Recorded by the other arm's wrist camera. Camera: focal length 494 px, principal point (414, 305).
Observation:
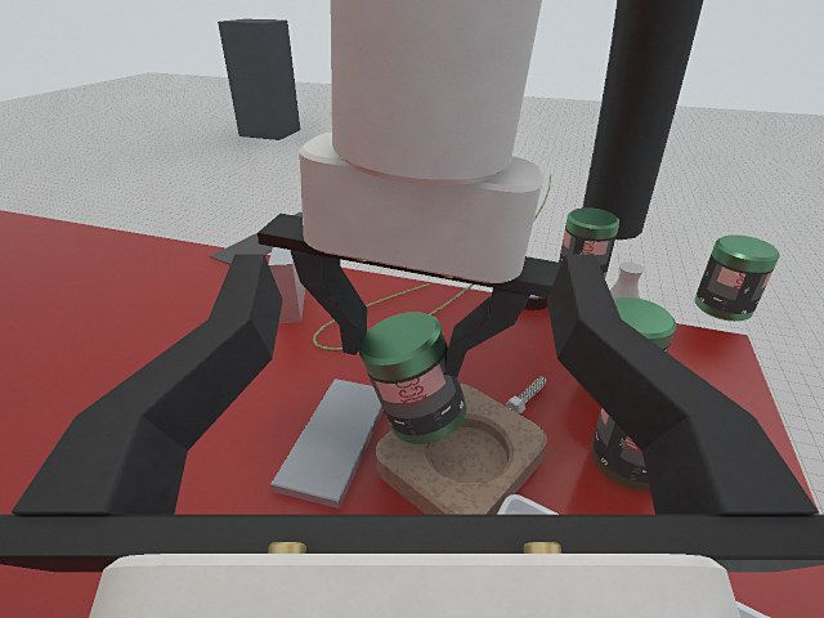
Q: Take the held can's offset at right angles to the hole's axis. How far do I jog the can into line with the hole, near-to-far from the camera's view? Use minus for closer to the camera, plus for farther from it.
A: -10 mm

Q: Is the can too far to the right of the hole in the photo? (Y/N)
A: N

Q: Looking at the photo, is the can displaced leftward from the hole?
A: Yes

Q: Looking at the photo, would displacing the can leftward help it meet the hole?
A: No

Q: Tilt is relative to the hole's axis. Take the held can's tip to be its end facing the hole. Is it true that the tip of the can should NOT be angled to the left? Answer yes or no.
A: no

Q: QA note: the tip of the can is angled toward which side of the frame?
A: Right

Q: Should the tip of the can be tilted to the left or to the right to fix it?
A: The tip should be tilted to the left.
